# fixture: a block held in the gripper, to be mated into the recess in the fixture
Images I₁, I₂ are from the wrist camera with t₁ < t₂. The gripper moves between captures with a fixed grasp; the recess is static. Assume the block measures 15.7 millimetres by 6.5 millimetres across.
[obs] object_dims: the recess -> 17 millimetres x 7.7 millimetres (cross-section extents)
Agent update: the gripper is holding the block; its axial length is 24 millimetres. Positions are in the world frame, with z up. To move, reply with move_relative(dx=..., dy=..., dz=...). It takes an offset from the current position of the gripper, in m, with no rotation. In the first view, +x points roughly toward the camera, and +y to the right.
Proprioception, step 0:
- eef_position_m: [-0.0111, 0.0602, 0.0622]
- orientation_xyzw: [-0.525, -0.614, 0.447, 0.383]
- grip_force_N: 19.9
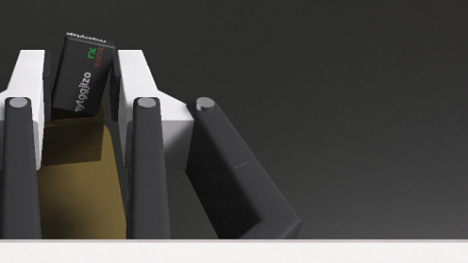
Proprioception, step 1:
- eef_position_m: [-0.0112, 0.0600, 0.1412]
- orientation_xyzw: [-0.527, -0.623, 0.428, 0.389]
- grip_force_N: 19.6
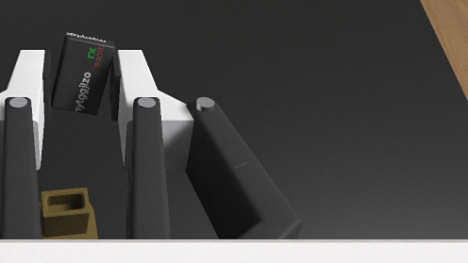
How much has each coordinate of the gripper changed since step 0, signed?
[-0.0001, -0.0002, 0.0790]
